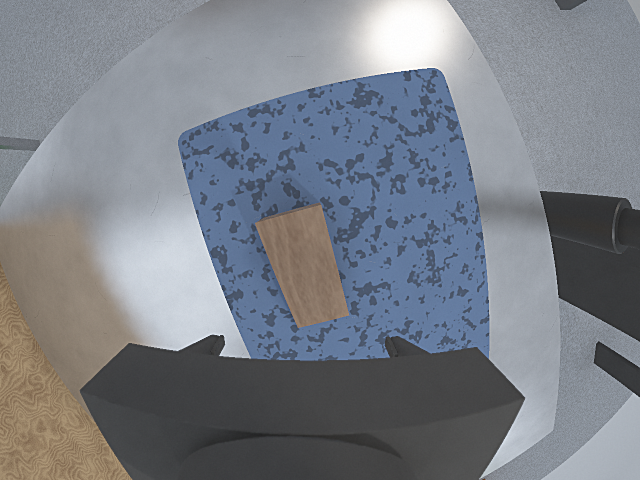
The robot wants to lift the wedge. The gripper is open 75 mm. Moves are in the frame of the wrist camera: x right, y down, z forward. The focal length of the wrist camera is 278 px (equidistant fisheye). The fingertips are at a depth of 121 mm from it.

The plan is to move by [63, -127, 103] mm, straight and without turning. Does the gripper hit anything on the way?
No.

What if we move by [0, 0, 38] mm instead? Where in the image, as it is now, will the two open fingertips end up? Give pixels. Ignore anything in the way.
[245, 318] and [370, 319]

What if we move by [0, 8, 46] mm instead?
[249, 327] and [368, 327]
